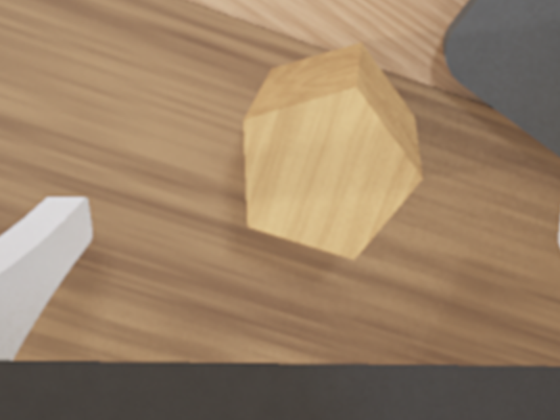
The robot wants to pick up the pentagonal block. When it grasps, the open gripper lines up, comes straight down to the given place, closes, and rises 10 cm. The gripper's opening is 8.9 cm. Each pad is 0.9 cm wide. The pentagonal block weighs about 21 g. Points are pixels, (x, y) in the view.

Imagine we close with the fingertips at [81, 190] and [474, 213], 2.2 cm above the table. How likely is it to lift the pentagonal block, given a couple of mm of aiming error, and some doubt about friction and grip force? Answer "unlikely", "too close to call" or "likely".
too close to call
